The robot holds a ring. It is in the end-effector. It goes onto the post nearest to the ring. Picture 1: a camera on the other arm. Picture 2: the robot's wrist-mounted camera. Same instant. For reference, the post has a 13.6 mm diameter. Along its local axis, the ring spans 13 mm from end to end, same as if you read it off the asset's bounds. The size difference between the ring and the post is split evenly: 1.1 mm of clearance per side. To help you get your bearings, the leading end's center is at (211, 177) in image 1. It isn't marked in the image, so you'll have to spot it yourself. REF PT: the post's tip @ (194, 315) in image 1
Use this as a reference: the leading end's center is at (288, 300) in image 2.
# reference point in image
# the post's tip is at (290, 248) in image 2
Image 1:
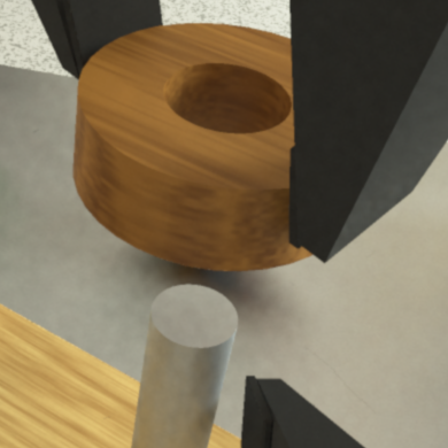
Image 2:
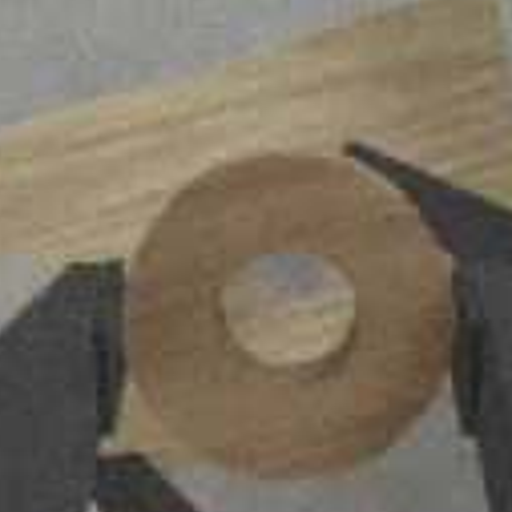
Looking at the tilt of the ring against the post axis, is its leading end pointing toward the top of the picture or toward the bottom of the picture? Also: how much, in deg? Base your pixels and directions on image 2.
Down, 0.8°

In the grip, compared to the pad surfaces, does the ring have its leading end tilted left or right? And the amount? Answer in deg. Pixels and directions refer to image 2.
Right, 0.2°

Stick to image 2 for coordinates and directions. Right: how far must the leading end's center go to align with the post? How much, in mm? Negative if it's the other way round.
0

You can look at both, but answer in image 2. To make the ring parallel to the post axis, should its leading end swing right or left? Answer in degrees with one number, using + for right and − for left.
-0.1

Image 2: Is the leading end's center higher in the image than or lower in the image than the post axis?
Lower

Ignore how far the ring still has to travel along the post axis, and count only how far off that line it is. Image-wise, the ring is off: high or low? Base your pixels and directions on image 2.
Low
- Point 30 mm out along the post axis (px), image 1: (224, 158)
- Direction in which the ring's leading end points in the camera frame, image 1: [-0.05, 0.71, 0.71]
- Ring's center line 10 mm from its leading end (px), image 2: (288, 317)
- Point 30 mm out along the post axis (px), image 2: (290, 290)
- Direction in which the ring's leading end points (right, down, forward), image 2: [0.00, -0.08, 1.00]
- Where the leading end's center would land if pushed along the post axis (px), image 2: (289, 260)
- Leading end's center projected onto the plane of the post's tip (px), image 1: (185, 318)

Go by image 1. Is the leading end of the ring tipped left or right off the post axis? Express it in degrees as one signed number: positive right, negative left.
-0.4
